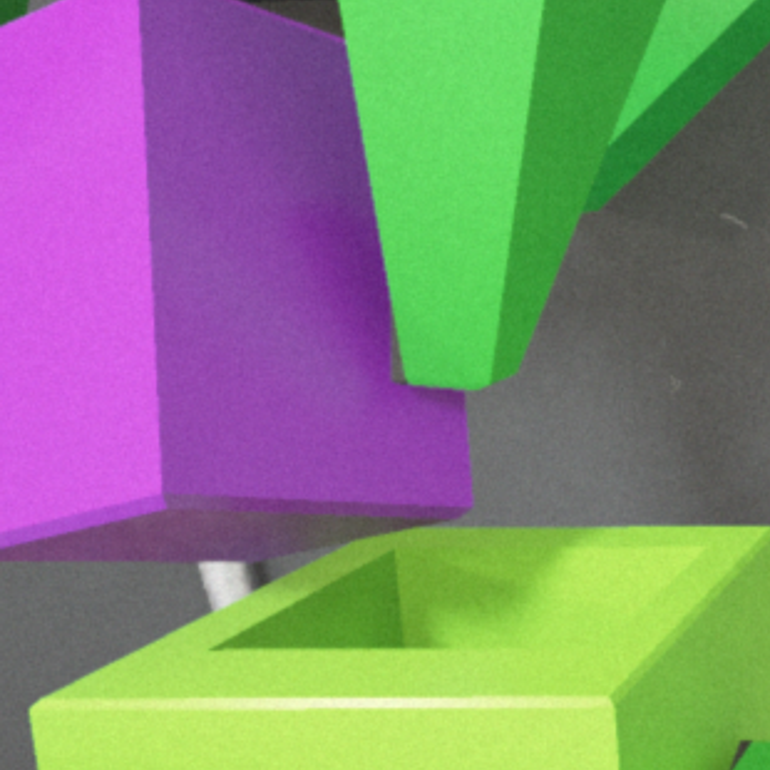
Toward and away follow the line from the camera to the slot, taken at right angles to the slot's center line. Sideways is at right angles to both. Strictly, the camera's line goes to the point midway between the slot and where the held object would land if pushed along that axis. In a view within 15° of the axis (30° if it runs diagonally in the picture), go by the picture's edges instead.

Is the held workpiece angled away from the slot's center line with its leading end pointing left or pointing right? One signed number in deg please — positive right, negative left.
-2.3
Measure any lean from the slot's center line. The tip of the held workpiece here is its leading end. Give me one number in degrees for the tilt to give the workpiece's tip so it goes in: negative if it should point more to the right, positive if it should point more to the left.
-2.3°
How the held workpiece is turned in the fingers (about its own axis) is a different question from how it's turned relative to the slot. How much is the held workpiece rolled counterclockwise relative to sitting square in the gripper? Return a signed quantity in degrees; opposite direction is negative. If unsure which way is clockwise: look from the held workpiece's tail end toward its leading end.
-25.3
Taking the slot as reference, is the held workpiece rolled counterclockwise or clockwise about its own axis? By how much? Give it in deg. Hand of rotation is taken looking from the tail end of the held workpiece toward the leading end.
Clockwise, 22.2 degrees
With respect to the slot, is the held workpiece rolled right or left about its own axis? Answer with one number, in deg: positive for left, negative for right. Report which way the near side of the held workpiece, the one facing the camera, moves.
22.2
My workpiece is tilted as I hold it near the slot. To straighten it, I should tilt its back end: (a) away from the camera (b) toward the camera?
b
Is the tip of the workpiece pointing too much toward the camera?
Yes
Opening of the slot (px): (485, 592)
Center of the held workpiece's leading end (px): (215, 539)
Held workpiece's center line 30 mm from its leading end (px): (194, 131)
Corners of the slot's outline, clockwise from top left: (206, 650), (394, 548), (707, 546), (599, 648)
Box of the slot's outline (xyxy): [206, 546, 707, 650]
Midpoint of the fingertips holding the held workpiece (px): (183, 359)
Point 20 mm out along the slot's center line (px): (460, 324)
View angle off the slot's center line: 74.8 degrees
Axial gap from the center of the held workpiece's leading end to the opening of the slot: 6 mm
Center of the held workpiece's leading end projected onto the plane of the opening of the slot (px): (225, 615)
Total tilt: 20.3 degrees
